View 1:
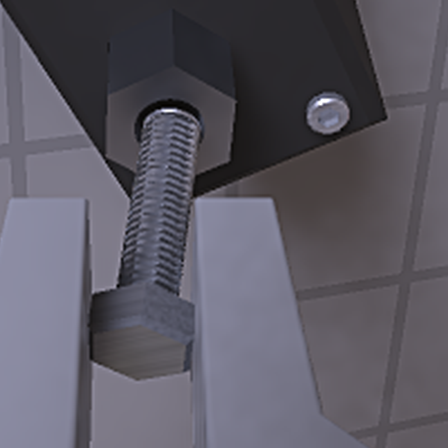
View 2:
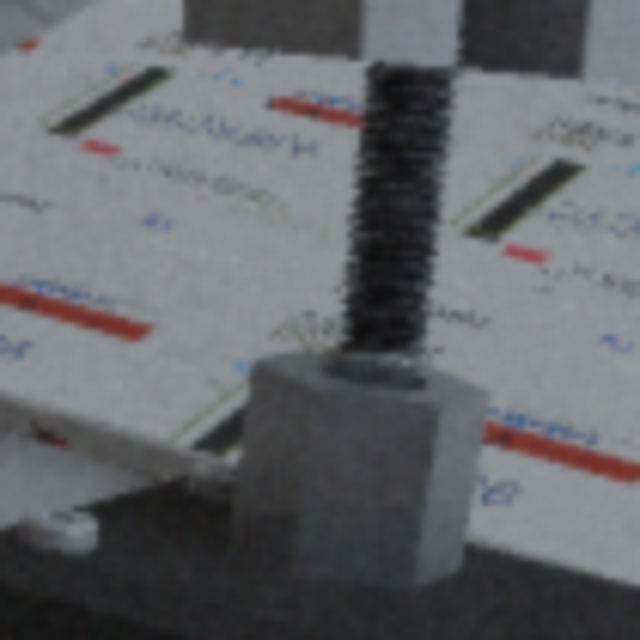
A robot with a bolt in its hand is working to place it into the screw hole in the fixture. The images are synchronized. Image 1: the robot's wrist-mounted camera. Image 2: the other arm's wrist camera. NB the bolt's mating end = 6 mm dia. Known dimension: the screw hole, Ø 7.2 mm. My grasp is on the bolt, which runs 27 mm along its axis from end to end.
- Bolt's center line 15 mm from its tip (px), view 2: (407, 113)
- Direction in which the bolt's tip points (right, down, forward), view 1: [0.12, -0.82, 0.56]
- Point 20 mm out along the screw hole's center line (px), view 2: (425, 37)
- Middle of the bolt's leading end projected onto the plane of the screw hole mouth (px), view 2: (377, 378)
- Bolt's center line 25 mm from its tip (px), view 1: (141, 333)
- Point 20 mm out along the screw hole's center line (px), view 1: (173, 255)
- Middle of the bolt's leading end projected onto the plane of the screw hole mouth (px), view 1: (172, 122)
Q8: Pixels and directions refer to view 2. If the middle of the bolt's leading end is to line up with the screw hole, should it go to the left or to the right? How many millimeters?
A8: Left, 0.3 mm
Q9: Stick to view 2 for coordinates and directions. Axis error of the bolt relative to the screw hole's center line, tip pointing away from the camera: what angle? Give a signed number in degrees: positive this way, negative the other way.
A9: -14.9
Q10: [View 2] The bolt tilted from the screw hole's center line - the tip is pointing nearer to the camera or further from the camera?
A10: Nearer
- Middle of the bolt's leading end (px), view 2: (379, 365)
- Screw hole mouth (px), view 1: (169, 129)
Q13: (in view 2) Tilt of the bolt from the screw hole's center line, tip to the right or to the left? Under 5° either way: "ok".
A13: ok
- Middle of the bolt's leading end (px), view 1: (172, 127)
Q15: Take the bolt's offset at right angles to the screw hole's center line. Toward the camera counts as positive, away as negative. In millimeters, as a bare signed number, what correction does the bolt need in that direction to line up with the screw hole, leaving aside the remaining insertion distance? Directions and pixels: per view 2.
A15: -0.8
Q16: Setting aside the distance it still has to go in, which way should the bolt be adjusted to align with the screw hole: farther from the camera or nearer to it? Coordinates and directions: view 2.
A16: Farther
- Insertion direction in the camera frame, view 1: [0.00, -0.68, 0.74]
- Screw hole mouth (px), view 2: (372, 375)
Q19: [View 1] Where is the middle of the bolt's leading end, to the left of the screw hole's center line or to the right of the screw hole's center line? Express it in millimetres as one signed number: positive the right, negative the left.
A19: +0.3
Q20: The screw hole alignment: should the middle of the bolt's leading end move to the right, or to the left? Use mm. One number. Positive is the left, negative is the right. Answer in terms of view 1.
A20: +0.3
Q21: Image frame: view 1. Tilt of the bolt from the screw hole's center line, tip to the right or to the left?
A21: Right
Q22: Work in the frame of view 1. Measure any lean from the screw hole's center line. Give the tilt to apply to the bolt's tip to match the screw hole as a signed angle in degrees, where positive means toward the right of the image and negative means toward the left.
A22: -7.7°
